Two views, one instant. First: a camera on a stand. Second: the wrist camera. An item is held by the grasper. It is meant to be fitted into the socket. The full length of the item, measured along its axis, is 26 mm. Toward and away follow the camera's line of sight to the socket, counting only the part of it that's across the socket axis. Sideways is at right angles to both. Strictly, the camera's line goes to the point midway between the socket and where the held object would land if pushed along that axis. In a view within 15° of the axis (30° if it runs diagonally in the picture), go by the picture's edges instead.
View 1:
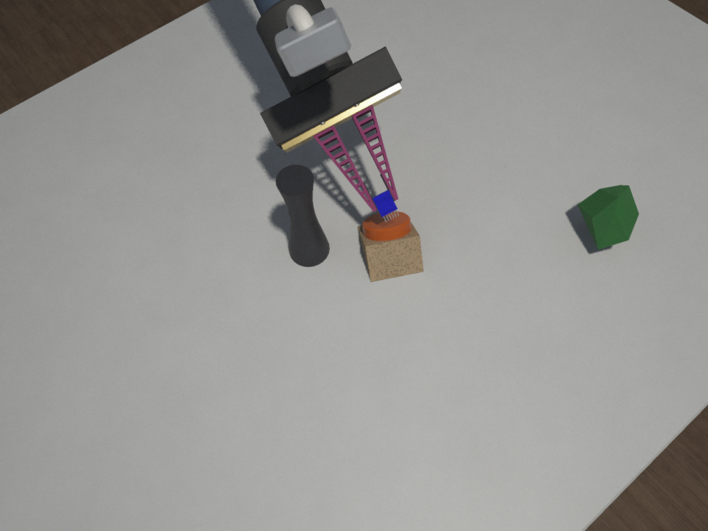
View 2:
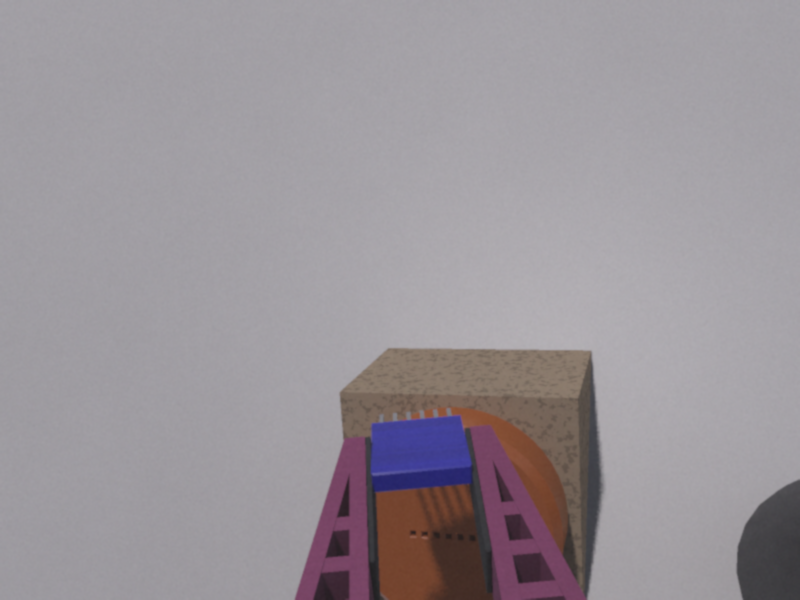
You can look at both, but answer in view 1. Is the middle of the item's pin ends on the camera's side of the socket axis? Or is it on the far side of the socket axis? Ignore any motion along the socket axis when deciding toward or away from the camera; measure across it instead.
camera's side

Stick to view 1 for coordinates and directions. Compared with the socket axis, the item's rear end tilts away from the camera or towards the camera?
away

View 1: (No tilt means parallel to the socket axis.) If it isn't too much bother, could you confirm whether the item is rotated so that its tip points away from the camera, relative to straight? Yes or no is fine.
No

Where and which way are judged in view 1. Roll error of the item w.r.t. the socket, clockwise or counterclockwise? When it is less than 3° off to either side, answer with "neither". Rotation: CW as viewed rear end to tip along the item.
neither
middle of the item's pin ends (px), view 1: (392, 218)
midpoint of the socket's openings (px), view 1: (387, 219)
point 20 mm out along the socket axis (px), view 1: (384, 199)
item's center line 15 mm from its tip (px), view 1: (385, 204)
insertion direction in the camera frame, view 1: [0.15, 0.89, 0.43]
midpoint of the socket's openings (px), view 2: (442, 536)
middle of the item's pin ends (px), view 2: (415, 413)
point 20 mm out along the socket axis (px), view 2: (417, 585)
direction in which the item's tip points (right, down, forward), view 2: [-0.03, -0.29, 0.96]
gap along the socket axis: 12.0 mm
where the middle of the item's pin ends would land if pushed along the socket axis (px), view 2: (430, 393)
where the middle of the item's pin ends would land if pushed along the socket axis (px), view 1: (394, 230)
